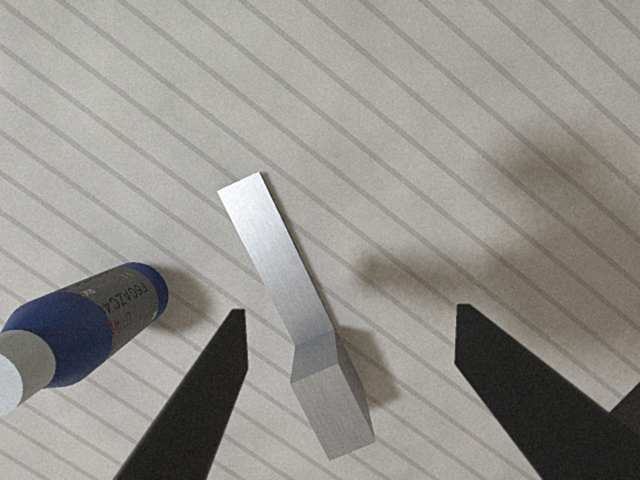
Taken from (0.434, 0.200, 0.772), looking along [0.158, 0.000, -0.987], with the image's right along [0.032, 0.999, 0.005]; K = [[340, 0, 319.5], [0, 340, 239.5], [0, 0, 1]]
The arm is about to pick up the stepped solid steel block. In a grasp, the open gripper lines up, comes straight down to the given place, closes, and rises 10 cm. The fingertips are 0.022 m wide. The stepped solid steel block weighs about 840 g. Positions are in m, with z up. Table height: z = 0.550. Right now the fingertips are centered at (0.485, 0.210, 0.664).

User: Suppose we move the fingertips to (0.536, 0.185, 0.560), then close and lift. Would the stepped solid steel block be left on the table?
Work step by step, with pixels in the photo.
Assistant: Open fingertips: (247, 343) and (352, 341)
Their height above the table: 0.010 m
Way in: clear.
The fingers overlap it by 0.043 m from their tips.
Width at the pads: 0.033 m
Once gripped, the pads press on it about 10° from head-on.
Weight: about 840 g
Center of mass: (316, 350), 0.003 m horizontally from the middle of where it's gripped
The pads can hold that.
Answer: No.
